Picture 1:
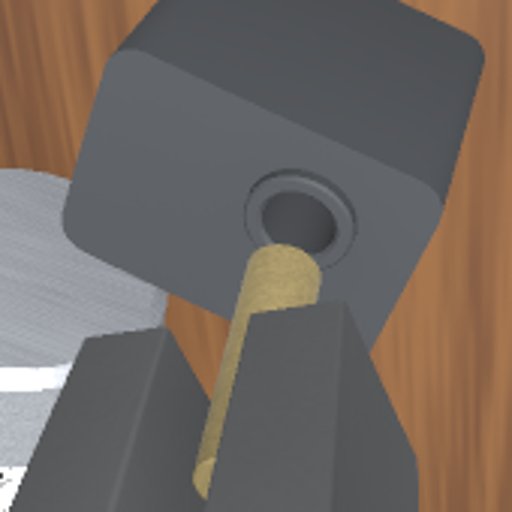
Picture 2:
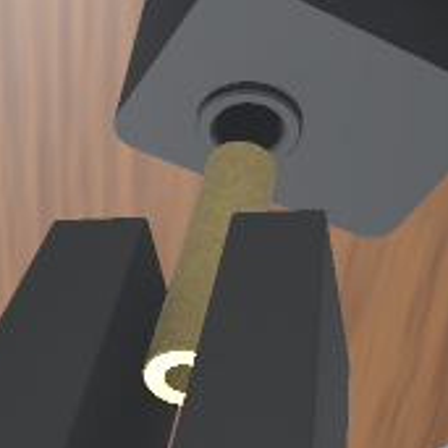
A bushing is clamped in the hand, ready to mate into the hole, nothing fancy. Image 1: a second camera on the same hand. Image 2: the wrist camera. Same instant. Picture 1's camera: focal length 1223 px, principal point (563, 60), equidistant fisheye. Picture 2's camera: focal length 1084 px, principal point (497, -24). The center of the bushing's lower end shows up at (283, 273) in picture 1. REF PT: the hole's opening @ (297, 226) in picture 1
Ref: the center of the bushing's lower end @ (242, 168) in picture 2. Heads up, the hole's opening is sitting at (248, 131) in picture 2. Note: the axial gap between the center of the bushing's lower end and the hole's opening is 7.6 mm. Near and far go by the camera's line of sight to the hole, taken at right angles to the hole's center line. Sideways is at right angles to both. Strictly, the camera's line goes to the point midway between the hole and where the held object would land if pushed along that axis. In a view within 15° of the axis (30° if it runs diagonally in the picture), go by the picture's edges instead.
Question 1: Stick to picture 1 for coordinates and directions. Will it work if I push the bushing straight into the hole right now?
No. Tilt the bushing's rear end 7° left, pivoting on its leading end. Shift the bushing 1 mm left and 1 mm to the near side. Then push it straight in.
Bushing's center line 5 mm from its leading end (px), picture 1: (276, 303)
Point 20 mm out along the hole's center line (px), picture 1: (249, 337)
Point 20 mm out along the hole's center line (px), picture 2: (235, 255)
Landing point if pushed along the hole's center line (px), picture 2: (247, 124)
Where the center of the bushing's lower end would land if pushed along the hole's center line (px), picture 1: (300, 234)
